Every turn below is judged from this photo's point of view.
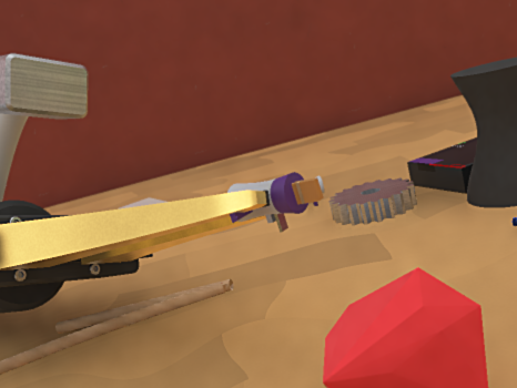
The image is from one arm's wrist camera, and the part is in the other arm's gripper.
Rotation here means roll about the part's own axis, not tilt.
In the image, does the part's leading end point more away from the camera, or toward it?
toward
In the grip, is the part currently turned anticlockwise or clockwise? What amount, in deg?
anticlockwise, 20.3°
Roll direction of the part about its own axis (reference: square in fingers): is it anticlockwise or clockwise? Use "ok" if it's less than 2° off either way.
anticlockwise
